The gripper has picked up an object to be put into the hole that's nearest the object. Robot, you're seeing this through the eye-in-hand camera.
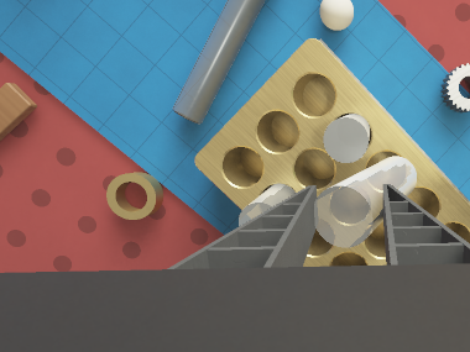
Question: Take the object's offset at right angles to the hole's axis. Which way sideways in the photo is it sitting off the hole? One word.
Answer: right
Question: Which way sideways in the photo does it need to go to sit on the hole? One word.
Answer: left
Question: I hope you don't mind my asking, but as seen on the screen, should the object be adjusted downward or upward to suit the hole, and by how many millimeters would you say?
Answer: Downward, 2.5 mm
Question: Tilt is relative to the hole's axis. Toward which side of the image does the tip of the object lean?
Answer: Right
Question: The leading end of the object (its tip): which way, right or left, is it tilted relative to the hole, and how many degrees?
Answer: Right, 17°
